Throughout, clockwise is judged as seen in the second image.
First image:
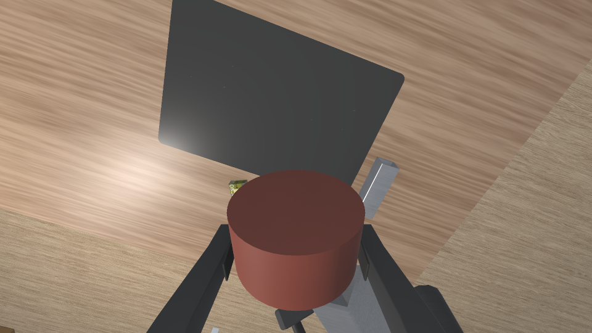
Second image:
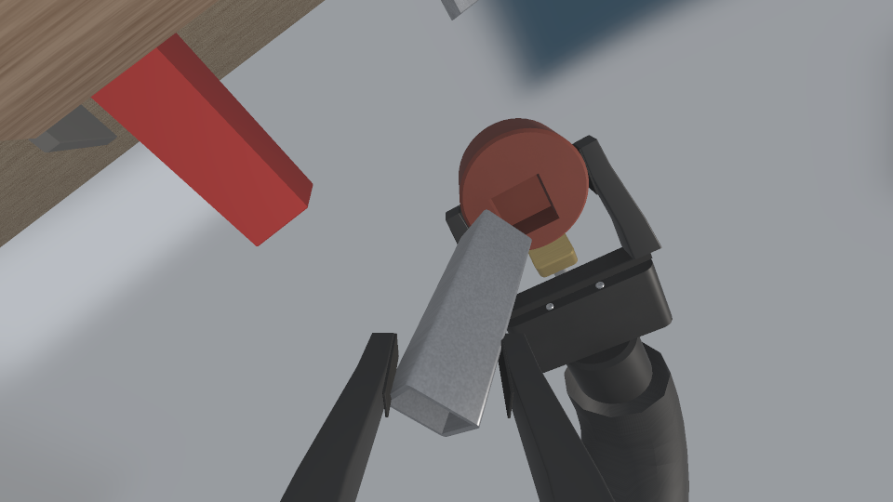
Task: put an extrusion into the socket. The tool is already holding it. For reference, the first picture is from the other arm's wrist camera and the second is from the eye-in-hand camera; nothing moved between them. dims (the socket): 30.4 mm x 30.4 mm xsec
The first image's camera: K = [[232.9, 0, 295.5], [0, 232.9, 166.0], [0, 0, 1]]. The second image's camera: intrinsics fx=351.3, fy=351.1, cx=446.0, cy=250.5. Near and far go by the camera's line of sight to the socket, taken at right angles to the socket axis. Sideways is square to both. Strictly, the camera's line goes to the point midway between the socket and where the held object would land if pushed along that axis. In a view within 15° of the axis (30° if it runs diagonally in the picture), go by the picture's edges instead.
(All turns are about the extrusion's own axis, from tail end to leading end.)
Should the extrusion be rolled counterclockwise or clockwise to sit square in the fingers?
counterclockwise
